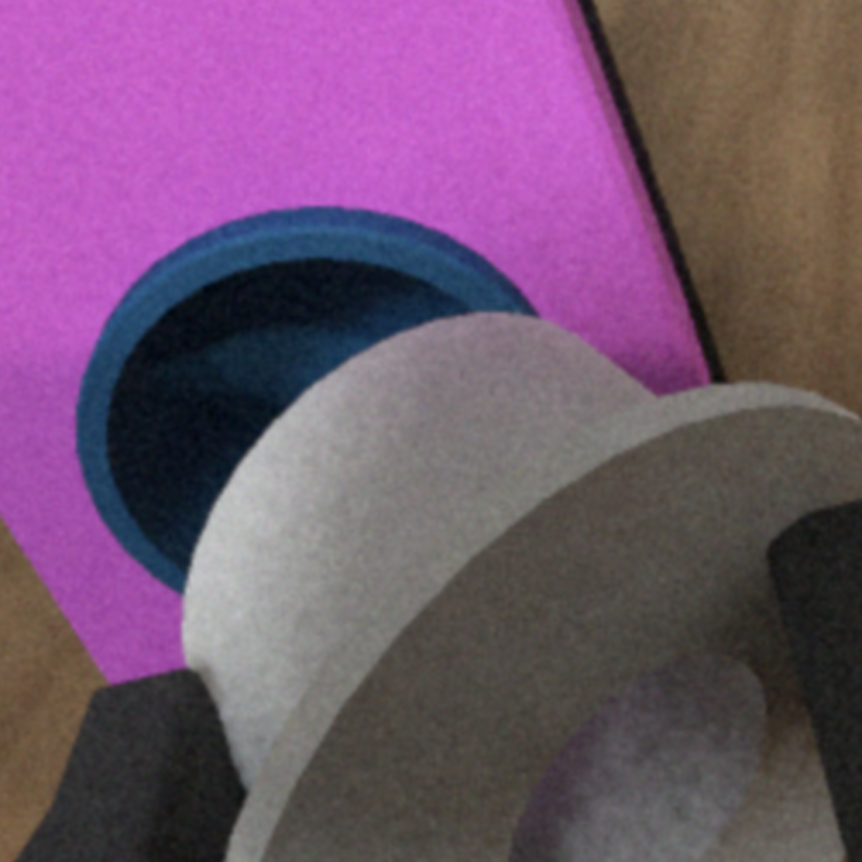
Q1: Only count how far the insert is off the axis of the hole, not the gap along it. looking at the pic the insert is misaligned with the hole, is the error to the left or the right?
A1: to the right

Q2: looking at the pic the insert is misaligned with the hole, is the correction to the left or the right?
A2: to the left

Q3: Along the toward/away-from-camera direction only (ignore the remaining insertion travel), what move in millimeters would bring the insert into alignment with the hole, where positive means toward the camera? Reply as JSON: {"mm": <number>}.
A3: {"mm": -6.5}

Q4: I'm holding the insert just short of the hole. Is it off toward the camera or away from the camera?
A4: It's off toward the camera.

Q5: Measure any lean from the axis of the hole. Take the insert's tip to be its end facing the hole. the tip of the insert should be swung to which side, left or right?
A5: right

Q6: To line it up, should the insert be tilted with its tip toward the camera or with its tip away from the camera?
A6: Tilt it 4° with its tip toward the camera.
